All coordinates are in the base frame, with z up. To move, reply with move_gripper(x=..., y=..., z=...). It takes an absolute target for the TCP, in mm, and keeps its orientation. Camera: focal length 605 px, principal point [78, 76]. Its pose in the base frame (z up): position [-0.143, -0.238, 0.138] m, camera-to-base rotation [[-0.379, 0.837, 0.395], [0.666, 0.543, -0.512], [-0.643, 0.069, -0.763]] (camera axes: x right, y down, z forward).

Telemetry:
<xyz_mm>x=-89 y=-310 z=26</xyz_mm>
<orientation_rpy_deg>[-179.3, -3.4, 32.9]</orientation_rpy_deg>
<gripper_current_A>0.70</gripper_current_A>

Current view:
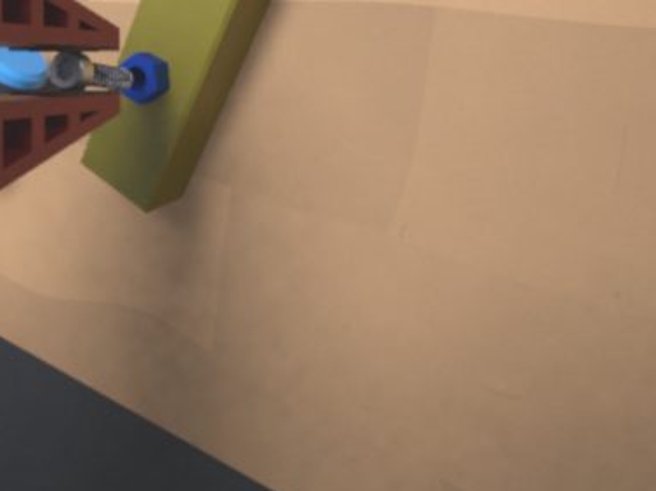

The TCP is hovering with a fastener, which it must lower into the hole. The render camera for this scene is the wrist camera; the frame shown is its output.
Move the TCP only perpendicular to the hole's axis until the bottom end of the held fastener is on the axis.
move_gripper(x=-87, y=-312, z=26)
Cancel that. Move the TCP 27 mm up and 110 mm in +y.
move_gripper(x=-89, y=-200, z=53)
